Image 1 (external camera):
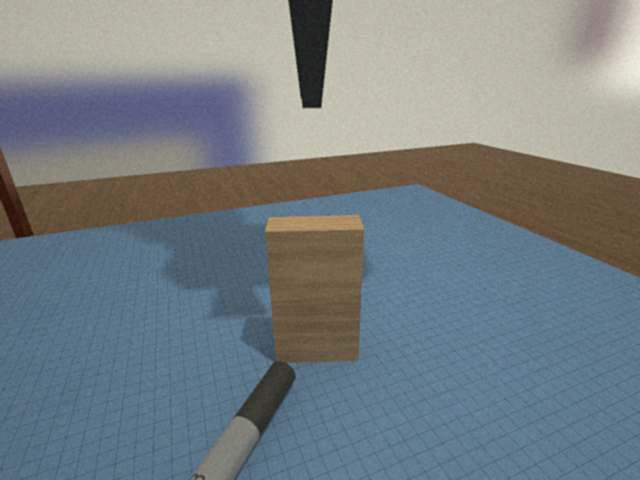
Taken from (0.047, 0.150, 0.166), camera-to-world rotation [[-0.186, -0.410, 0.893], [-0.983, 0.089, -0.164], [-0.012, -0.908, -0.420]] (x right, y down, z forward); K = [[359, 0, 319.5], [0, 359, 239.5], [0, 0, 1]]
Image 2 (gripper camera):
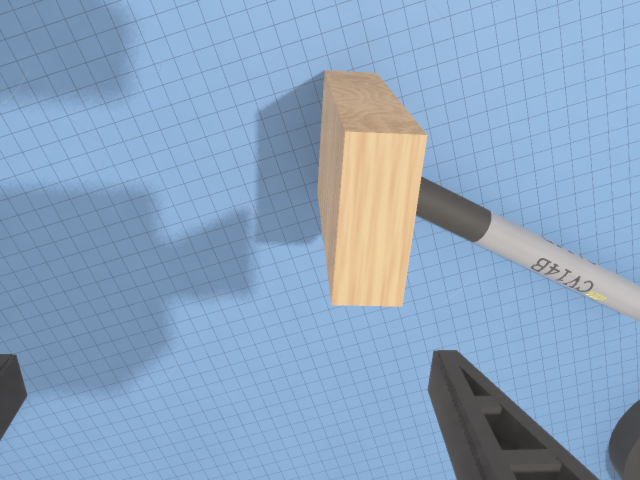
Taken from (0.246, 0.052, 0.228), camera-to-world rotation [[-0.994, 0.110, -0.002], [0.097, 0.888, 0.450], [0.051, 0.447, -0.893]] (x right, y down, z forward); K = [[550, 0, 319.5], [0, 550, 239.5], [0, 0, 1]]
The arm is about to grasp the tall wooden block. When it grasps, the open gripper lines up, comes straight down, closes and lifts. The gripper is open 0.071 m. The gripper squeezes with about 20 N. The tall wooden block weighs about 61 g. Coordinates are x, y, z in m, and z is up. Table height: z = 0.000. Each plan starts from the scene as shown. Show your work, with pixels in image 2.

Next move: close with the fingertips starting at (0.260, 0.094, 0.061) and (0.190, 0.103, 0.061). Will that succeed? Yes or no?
Open fingertips: (257, 120) and (485, 124)
Their height above the table: 0.061 m
Way in: clear.
The fingers overlap it by 0.030 m from their tips.
Width at the pads: 0.021 m
Once gripped, the pads press on it head-on.
Weight: about 61 g
Center of mass: (357, 171), 0.021 m horizontally from the middle of where it's gripped
The pads can hold that.
Answer: Yes

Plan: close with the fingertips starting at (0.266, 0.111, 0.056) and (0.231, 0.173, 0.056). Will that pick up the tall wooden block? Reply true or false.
Open fingertips: (248, 171) and (366, 315)
Their height above the table: 0.056 m
Way in: clear.
The fingers overlap it by 0.035 m from their tips.
They meet a corner or a slope.
That's too steep for friction to hold.
Answer: false
